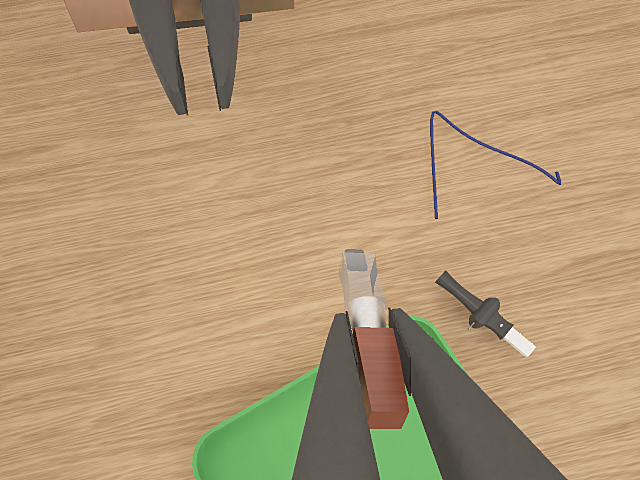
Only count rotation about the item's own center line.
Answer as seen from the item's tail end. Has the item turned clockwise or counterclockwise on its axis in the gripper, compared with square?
clockwise
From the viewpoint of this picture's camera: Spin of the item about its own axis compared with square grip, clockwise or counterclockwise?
clockwise
